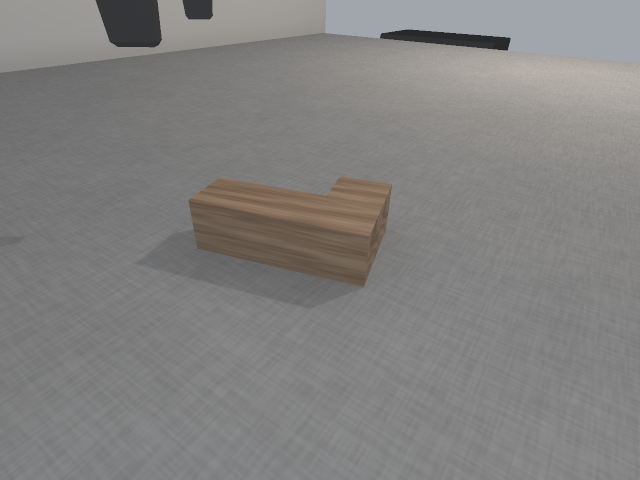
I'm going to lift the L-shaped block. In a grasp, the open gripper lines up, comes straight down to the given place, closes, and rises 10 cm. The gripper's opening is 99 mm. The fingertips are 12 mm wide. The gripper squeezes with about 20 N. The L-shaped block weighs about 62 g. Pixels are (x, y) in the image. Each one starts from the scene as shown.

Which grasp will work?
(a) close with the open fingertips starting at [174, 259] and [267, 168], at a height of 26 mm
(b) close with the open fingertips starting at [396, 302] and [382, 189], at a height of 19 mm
(a)

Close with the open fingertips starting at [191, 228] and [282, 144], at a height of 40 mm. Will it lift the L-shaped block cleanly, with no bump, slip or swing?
No

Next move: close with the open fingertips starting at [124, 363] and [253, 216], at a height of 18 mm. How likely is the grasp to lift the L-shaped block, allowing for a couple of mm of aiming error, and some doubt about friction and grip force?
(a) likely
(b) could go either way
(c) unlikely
c

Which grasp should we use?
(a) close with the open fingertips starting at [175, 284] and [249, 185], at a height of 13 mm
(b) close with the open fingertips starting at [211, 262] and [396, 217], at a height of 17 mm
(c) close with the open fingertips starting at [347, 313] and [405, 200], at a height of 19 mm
(a)

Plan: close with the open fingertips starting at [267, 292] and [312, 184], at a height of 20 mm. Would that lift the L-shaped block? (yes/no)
yes

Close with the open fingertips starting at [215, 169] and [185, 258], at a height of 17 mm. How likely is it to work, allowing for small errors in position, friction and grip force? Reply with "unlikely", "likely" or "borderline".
unlikely
